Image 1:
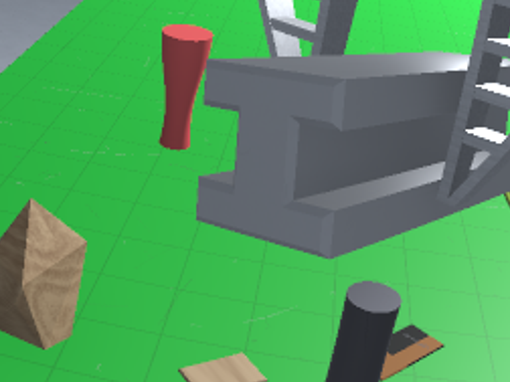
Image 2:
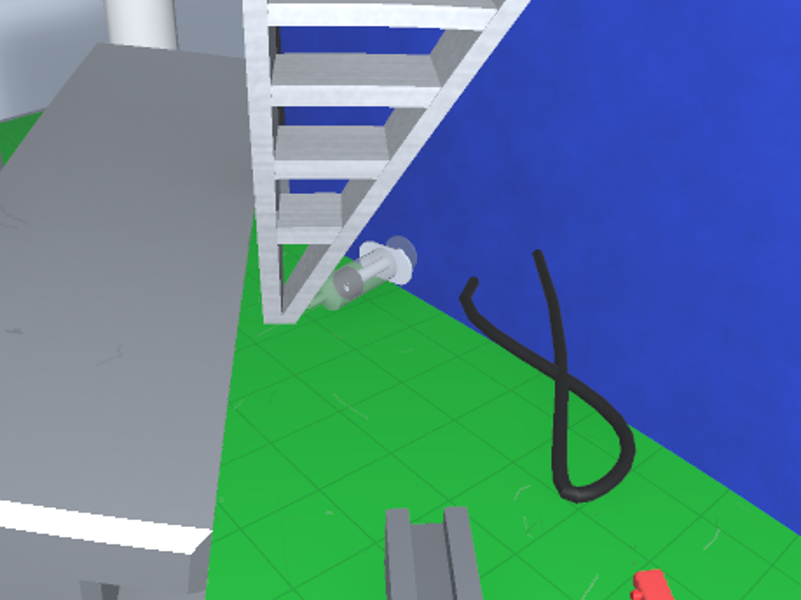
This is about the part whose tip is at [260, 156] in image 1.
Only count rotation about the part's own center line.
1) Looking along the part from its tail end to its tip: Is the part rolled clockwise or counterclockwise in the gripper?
clockwise
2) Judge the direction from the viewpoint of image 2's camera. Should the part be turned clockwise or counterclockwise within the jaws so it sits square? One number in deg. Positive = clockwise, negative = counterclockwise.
-10
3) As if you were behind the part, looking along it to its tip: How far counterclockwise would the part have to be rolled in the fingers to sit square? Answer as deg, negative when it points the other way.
10
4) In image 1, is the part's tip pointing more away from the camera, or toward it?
toward
